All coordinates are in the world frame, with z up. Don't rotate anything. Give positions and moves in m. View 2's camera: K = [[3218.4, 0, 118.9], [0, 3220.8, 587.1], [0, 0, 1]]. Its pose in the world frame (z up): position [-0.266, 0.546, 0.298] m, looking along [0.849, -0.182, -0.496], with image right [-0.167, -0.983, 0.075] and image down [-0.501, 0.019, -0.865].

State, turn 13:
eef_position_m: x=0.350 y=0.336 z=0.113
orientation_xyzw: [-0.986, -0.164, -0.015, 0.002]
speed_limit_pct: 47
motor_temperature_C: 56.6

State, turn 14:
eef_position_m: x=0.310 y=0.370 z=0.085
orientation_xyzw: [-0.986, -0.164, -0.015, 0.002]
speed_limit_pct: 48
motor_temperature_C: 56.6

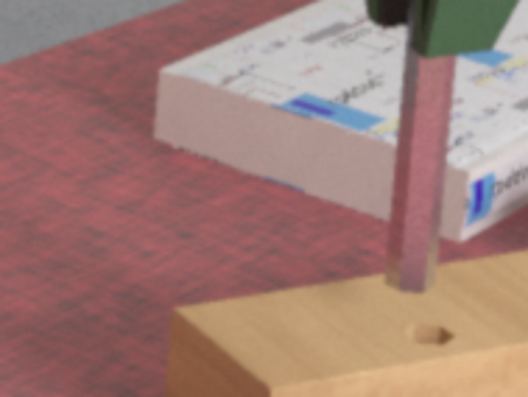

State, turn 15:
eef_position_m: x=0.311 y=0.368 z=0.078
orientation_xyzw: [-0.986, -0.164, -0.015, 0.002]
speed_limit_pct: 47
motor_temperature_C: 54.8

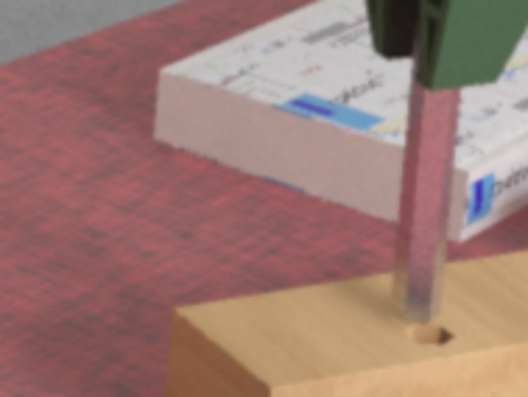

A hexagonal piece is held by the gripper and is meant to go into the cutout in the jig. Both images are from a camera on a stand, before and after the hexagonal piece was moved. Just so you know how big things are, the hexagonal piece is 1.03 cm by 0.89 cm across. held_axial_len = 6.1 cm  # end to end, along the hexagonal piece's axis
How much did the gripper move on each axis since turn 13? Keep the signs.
x=-0.039 y=0.032 z=-0.035
